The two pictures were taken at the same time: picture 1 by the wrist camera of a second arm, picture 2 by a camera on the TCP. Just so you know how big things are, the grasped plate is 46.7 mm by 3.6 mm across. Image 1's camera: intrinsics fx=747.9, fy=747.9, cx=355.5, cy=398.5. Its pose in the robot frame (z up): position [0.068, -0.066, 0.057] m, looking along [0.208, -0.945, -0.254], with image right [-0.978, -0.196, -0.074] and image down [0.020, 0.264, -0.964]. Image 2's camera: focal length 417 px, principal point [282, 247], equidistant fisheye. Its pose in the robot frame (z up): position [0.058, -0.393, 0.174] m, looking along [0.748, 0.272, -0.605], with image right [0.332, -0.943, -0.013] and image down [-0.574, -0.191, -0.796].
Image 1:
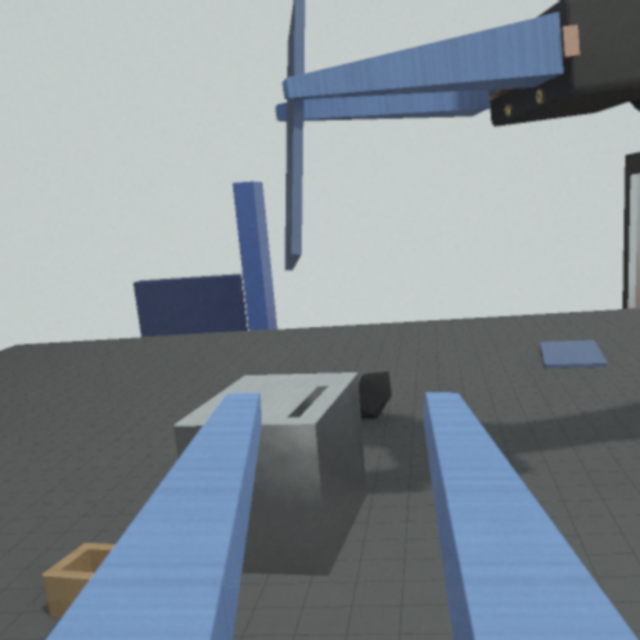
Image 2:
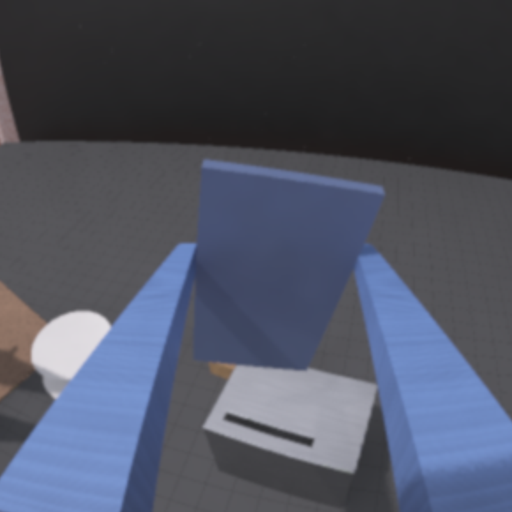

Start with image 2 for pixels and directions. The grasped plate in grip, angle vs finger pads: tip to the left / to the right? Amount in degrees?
left, 10 deg
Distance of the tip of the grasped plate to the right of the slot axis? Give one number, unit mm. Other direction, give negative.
-4.6
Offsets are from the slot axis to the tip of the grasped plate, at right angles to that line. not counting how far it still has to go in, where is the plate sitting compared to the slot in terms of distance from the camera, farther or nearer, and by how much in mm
farther, 2.2 mm
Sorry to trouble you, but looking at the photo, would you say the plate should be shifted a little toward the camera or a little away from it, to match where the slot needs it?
toward
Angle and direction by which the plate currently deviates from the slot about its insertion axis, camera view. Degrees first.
20° counterclockwise
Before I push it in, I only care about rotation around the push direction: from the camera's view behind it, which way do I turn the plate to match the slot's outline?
Clockwise
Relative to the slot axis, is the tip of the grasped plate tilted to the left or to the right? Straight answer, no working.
left
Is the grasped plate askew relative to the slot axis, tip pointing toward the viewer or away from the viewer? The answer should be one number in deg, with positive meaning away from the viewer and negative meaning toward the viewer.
8
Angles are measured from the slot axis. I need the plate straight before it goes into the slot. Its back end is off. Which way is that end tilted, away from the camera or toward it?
Toward the camera.
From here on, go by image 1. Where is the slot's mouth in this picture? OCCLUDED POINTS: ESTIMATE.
[308, 400]
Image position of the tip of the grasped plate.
[292, 263]
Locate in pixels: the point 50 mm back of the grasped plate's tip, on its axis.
[294, 130]
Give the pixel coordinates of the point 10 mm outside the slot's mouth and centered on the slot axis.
[306, 376]
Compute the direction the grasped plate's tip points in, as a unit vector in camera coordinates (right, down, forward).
[-0.02, 1.00, 0.05]
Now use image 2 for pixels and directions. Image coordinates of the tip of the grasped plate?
[250, 362]
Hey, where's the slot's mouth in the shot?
[267, 429]
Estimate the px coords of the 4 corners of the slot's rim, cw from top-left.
[226, 411], [314, 438], [311, 446], [222, 419]
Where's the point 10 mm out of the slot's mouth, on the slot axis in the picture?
[266, 419]
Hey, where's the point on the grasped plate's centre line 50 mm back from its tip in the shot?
[269, 285]
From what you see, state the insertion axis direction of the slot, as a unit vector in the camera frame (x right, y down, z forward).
[0.01, 0.80, 0.61]
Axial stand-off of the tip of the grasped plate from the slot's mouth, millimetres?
55.6 mm
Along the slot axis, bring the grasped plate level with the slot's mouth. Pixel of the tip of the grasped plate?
[258, 426]
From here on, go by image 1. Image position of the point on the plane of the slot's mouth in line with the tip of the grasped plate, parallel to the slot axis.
[305, 403]
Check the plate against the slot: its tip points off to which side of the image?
Left
